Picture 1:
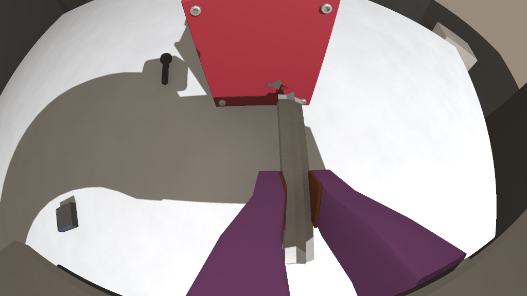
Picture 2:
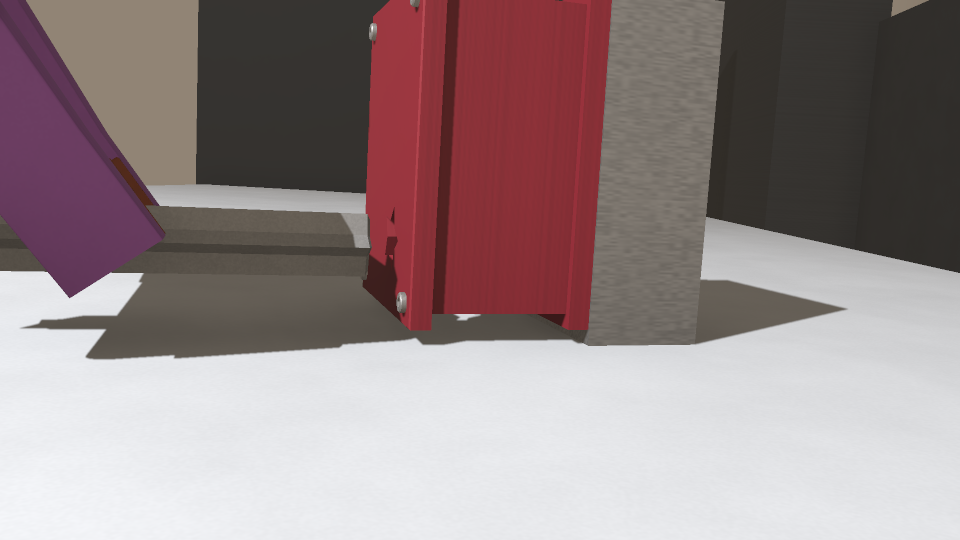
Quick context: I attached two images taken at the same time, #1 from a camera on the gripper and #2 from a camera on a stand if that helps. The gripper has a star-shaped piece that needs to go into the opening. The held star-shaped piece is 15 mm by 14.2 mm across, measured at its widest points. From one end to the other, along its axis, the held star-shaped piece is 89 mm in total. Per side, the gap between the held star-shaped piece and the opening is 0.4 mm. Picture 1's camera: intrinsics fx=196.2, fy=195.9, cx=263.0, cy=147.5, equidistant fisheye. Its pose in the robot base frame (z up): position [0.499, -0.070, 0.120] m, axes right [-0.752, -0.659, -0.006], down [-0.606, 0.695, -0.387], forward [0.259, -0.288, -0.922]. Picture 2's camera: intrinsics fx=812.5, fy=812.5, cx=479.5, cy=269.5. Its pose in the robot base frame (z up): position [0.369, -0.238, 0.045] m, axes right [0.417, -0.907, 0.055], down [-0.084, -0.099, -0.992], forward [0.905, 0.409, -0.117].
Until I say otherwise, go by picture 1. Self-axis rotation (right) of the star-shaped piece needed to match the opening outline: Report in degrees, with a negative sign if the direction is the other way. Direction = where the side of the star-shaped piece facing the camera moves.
-1
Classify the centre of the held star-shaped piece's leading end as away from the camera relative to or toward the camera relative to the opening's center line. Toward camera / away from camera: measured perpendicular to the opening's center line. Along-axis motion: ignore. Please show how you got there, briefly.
Picture 1: leading end at (287, 98), opening at (275, 88)
Picture 2: leading end at (367, 244), opening at (391, 237)
Let g be the gap along the axis, d the offset away from picture 1's camera, and s the offset to the right in picture 1
s ≈ 7.0 mm
In picture 1 it looks 6.5 mm out along the axis: 0.76 g + 0.64 d - 0.02 s = 6.5
In picture 2 it looks 1.7 mm across the axis (down is positive): 1.0 d - 0.04 s = 1.7
Solving: g = 7.1 mm, d = 2.0 mm
So: Away
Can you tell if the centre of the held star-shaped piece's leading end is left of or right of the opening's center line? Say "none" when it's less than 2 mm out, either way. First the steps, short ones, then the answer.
Leading end at (287, 98), opening at (275, 88)
Gap along the axis ≈ 7.1 mm
Pushed straight in, it lands at (287, 89)
Its miss has a component of 11.4 px right
Scale that way ≈ 1.64 px/mm
Offset = 11.4 / 1.64 = 7.0 mm
So: Right
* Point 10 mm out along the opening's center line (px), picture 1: (276, 101)
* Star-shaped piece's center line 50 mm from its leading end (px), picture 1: (294, 181)
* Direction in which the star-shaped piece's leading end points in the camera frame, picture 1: [-0.01, -0.92, 0.39]
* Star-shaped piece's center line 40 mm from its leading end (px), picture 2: (190, 239)
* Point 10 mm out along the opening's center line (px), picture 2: (351, 236)
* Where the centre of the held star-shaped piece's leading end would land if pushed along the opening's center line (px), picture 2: (396, 245)
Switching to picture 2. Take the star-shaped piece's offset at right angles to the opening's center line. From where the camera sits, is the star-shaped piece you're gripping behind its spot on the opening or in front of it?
In front
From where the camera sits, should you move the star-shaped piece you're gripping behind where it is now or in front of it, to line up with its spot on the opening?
Behind
